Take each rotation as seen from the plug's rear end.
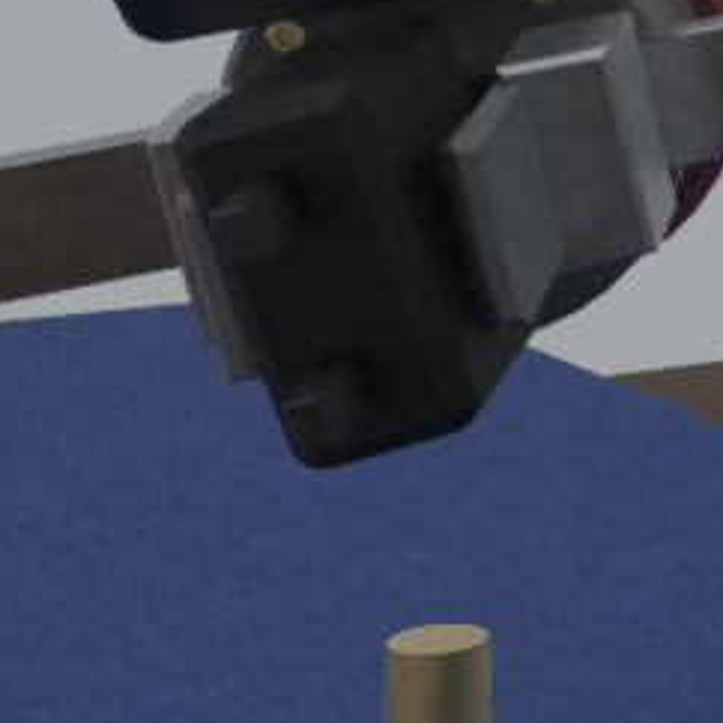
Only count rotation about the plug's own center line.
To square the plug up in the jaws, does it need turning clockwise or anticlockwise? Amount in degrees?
Anticlockwise, 6°
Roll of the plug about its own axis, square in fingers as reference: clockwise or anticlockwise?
Clockwise
